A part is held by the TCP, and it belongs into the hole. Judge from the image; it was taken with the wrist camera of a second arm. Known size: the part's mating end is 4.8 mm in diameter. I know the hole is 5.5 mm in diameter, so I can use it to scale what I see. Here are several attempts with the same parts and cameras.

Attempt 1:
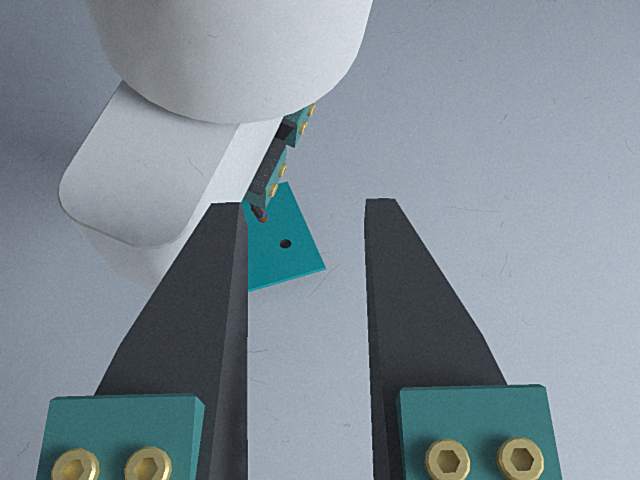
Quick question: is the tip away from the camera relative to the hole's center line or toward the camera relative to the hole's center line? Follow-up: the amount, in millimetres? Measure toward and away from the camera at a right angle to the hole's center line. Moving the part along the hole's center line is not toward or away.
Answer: 4.5 mm away
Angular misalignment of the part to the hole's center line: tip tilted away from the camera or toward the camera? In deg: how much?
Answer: 3 deg toward
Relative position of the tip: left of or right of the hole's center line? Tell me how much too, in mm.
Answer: 8.4 mm left

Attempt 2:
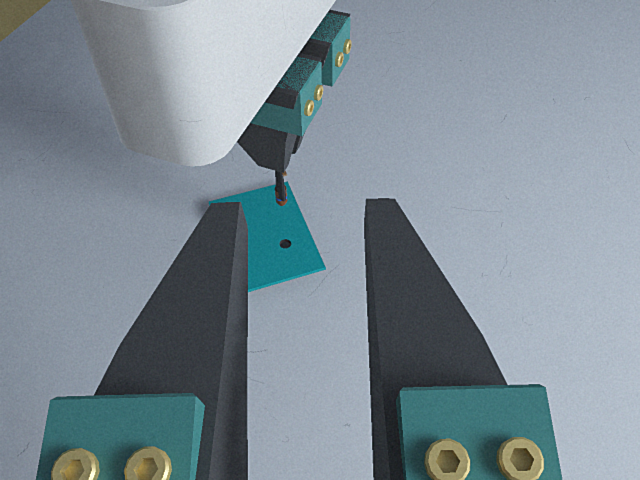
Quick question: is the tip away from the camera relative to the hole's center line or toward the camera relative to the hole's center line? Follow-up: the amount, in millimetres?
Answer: 0.0 mm
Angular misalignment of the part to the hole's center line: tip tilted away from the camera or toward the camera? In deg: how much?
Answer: 0 deg
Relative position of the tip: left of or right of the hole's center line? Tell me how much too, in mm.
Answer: 0.0 mm

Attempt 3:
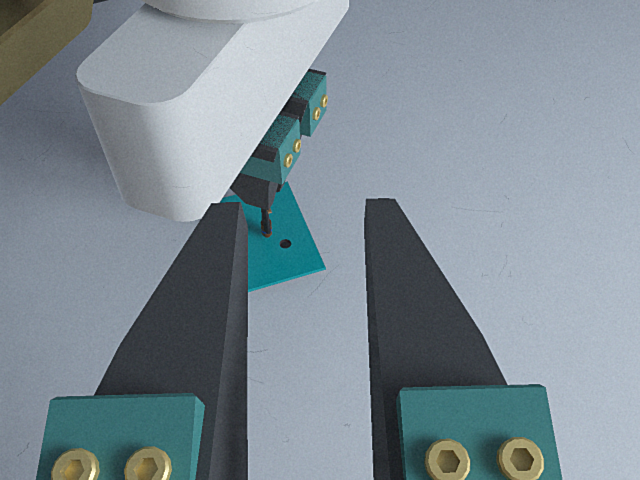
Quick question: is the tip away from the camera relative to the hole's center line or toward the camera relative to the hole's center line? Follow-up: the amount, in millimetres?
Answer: 6.1 mm away
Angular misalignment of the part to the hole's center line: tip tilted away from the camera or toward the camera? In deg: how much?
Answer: 1 deg toward
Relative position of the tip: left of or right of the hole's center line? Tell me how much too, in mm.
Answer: 7.9 mm left

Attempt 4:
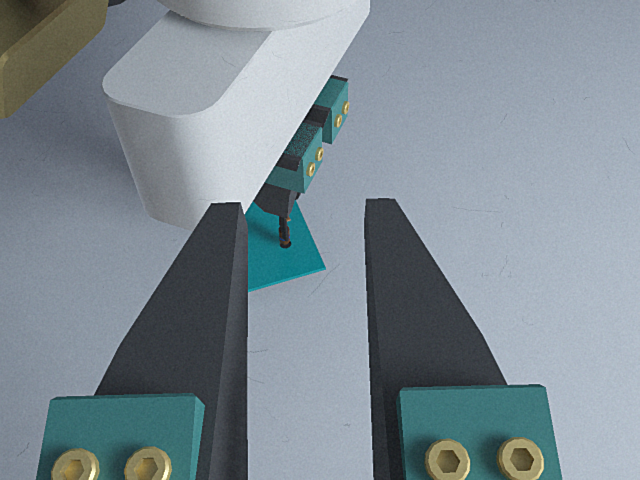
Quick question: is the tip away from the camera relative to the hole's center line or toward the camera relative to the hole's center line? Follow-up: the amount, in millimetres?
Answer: 0.2 mm toward
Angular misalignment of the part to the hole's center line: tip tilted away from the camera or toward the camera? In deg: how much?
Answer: 0 deg
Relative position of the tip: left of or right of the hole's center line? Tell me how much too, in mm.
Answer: 0.1 mm left

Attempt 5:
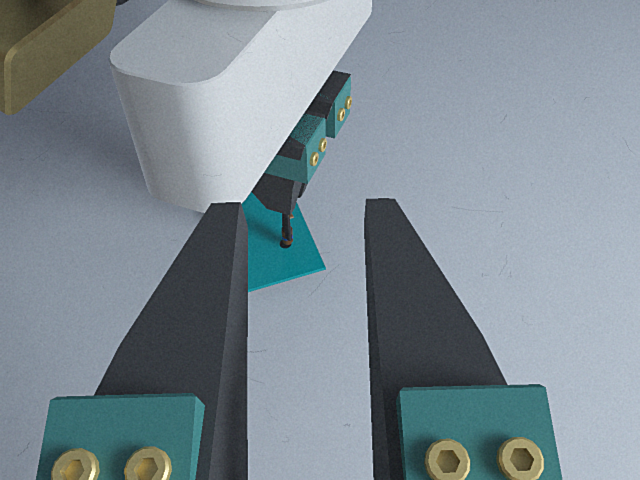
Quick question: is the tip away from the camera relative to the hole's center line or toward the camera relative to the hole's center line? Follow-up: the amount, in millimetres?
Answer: 0.6 mm toward
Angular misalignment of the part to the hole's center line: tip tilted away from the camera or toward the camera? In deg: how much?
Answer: 3 deg toward
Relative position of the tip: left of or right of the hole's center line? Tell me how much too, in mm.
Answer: 1.2 mm right

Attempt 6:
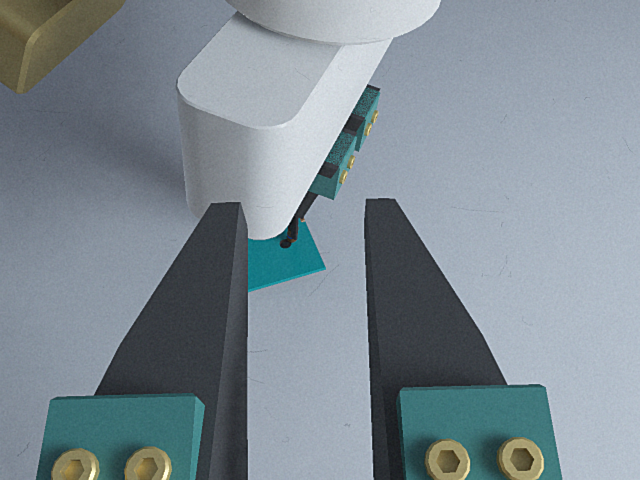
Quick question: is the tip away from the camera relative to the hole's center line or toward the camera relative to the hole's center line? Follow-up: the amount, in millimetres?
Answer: 1.2 mm away
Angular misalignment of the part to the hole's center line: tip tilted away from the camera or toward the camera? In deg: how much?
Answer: 2 deg away
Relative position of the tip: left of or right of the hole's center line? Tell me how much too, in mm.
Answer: 3.0 mm right

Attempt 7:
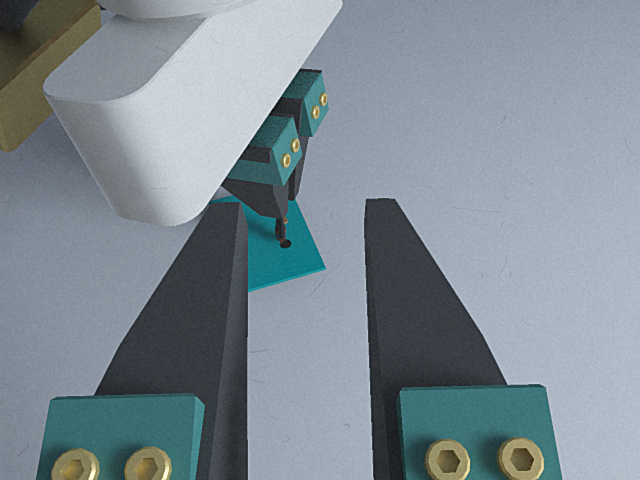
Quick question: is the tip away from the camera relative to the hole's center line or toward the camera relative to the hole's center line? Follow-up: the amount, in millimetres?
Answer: 2.1 mm away
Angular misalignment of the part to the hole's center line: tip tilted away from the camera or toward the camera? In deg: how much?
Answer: 5 deg away
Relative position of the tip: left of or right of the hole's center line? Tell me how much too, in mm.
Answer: 1.8 mm left

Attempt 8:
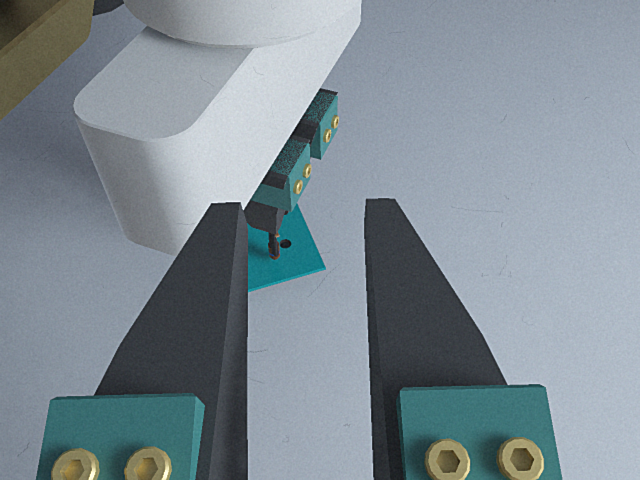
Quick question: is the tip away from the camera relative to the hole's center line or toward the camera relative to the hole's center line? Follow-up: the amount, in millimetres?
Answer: 8.9 mm toward
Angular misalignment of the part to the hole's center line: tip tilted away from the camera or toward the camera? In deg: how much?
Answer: 0 deg
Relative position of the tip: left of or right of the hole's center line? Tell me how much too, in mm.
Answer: 5.3 mm left
